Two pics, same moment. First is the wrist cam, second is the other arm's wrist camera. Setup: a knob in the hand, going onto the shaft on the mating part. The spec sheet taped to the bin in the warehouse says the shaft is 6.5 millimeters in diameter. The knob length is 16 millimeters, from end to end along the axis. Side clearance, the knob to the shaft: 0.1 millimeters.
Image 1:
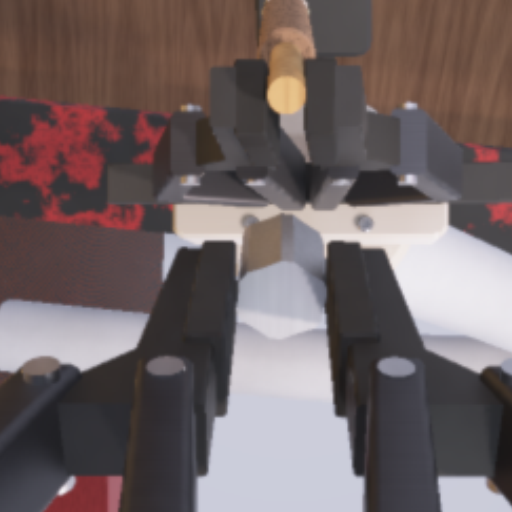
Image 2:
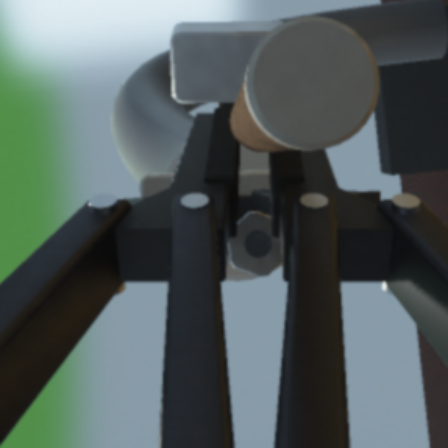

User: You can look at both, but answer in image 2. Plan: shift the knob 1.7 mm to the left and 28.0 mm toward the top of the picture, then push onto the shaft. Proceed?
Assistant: Not yet. Swing the knob's back end 9 degrees toward the top of the picture, pivoting on its leading end. Then make that move, and push it straight on.
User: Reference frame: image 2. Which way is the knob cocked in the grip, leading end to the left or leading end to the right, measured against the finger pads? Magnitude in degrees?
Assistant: 0 degrees
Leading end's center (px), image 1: (281,250)
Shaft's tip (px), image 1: (286,95)
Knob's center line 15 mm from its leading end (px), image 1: (281,297)
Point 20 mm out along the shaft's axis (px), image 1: (287,126)
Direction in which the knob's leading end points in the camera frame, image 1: [-0.01, -0.56, 0.83]
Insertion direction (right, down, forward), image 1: [-0.01, -0.43, 0.90]
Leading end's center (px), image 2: (258,243)
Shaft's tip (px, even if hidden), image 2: (251,128)
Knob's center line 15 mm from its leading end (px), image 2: (254,245)
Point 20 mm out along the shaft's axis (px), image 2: (247,131)
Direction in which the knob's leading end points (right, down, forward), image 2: [0.06, -0.18, -0.98]
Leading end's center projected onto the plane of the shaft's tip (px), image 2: (258,244)
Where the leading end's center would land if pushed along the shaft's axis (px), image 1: (281,247)
